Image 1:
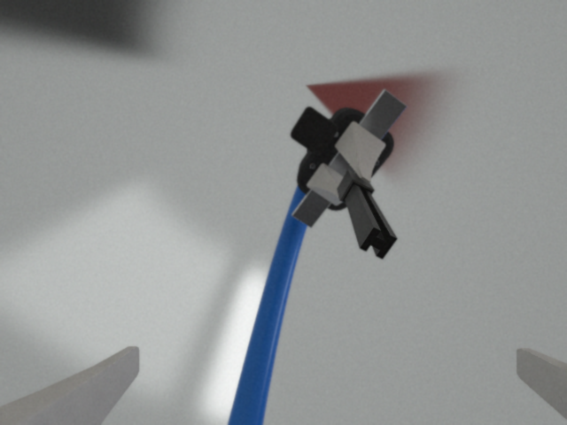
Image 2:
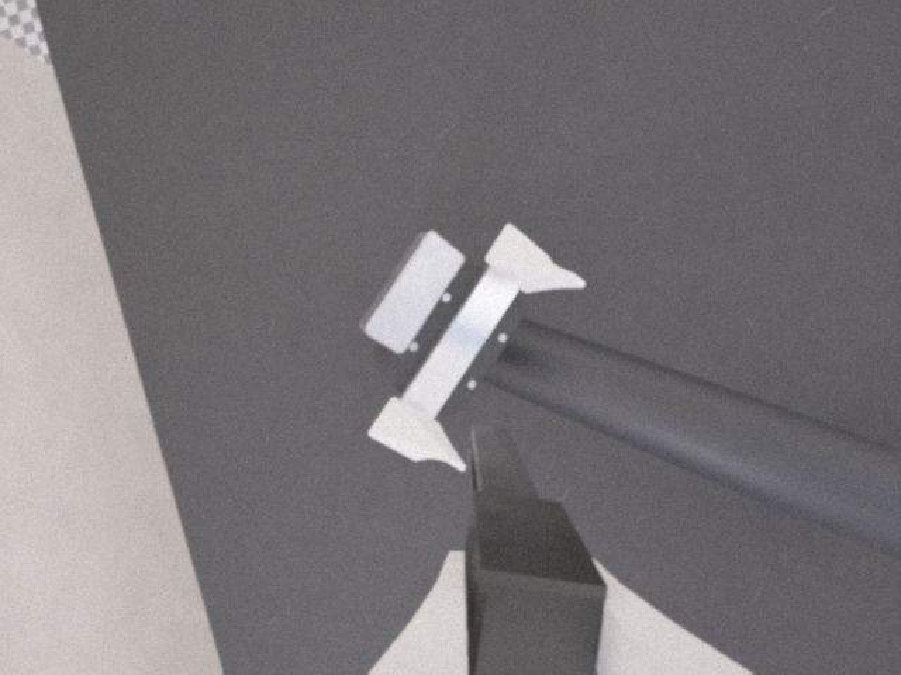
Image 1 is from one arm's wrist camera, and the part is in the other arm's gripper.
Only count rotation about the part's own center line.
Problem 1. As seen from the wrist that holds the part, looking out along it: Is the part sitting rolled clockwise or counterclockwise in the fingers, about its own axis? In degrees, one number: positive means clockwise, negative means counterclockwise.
8

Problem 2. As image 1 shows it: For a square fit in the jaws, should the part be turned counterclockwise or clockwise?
clockwise

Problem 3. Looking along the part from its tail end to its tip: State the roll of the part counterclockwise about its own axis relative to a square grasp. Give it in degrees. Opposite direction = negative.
-8

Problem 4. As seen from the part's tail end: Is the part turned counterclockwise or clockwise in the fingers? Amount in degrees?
clockwise, 8°
